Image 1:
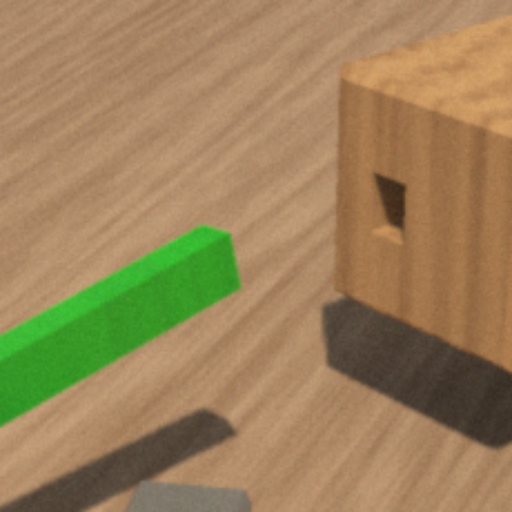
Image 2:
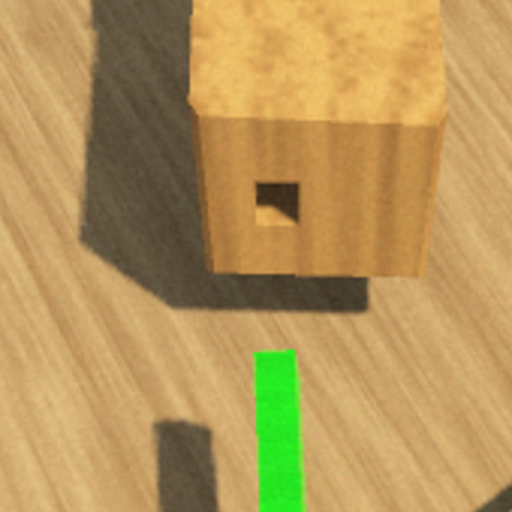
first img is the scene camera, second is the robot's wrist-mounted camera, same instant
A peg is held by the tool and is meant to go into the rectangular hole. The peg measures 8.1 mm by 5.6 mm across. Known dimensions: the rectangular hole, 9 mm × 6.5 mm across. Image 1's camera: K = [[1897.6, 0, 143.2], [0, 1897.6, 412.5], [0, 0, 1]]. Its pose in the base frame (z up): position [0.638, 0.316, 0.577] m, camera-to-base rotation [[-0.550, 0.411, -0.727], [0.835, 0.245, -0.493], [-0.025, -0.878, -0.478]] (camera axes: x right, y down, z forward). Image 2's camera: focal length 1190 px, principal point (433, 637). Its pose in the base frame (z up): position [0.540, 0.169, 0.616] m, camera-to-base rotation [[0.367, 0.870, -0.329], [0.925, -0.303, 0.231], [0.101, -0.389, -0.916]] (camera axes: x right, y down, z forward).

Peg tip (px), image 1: (222, 256)
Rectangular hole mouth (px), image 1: (387, 208)
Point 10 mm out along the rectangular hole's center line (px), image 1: (334, 227)
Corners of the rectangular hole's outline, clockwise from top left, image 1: (372, 171), (405, 184), (403, 245), (370, 231)
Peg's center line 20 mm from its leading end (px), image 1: (104, 322)
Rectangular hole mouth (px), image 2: (277, 204)
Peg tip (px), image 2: (277, 364)
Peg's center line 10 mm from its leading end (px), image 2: (280, 431)
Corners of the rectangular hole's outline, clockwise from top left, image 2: (254, 181), (299, 182), (299, 226), (256, 224)
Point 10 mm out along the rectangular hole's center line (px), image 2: (277, 257)
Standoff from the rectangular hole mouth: 30.0 mm
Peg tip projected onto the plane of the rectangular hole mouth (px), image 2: (277, 196)
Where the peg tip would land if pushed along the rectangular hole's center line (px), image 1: (388, 198)

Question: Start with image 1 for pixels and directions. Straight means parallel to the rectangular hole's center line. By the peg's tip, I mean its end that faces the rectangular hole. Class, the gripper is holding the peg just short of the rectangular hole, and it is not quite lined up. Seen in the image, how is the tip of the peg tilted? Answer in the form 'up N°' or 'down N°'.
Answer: up 8°

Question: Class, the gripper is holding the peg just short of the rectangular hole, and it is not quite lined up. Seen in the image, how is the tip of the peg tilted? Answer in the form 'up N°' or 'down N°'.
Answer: up 8°

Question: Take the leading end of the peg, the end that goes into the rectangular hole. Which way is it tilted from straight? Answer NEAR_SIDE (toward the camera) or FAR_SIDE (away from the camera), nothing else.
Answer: NEAR_SIDE

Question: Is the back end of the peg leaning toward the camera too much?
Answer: No

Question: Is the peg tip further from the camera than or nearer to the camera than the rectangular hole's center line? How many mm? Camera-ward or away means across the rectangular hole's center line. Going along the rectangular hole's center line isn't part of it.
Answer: 0.8 mm nearer

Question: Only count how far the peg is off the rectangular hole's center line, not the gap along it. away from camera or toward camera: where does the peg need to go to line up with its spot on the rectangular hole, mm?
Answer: away from camera, 0.8 mm

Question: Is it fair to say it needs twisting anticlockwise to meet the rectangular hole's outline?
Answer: No
